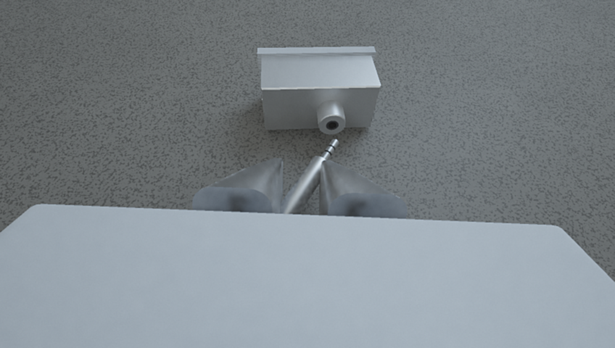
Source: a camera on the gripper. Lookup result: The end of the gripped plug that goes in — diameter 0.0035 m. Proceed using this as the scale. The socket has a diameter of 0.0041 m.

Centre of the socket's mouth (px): x=332, y=125
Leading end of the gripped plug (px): x=336, y=141
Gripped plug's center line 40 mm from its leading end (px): x=288, y=210
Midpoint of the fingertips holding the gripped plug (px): x=301, y=176
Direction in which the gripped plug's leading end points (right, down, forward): [0.49, -0.71, 0.50]
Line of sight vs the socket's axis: 45°
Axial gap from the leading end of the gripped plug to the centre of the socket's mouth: 1.23 cm
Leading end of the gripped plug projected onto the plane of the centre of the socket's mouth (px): x=332, y=121

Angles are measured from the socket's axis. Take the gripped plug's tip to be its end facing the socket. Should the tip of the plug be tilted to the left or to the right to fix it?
The tip should be tilted to the left.

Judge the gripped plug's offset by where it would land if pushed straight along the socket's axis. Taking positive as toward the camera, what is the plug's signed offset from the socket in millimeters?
+2.1 mm

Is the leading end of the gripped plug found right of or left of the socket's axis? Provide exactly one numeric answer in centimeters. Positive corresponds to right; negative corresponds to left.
0.05
